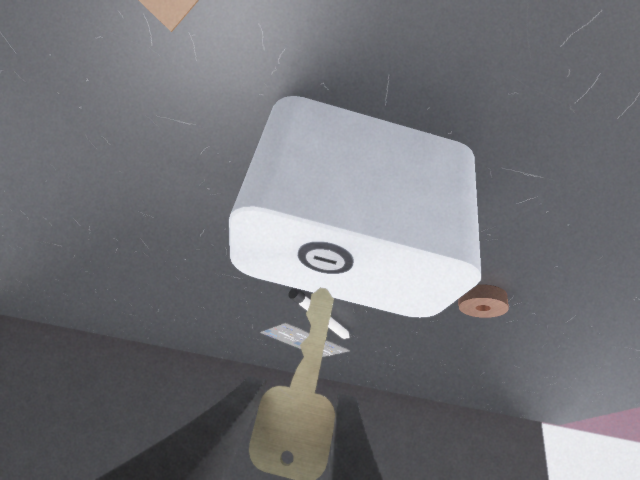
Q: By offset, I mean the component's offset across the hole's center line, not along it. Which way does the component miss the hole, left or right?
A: right
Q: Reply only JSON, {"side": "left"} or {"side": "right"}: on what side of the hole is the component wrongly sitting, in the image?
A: {"side": "right"}
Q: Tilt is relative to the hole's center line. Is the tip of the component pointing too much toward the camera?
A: Yes
